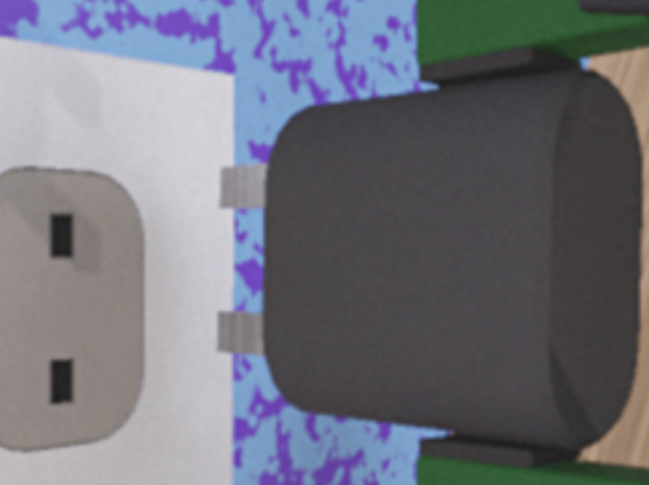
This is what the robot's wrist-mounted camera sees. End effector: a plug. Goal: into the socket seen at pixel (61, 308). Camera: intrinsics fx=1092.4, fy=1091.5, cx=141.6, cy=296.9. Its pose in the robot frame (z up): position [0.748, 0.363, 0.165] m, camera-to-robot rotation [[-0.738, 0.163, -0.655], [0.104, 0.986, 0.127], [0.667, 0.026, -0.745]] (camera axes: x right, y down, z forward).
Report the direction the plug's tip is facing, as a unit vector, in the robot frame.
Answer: [0.00, 0.00, -1.00]
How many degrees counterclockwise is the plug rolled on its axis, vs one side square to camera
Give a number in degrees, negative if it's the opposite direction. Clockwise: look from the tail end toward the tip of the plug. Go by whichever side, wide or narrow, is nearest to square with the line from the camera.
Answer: -1
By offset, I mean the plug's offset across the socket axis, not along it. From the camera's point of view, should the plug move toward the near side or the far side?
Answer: Toward the near side.
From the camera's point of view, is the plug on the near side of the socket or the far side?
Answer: The far side.
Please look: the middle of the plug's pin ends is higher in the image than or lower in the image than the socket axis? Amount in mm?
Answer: higher, 8 mm
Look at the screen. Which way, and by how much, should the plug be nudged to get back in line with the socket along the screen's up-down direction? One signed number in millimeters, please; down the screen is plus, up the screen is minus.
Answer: +8 mm
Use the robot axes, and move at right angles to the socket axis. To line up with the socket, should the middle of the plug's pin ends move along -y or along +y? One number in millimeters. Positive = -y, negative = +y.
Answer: -4
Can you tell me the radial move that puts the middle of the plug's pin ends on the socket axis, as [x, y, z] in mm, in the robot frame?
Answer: [22.0, 4.3, 0.0]
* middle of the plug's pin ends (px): [224, 260]
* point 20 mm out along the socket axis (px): [151, 313]
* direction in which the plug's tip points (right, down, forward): [-0.67, -0.03, 0.74]
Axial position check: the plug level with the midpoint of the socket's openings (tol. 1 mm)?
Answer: no
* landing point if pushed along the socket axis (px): [164, 260]
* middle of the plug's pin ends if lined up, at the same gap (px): [120, 311]
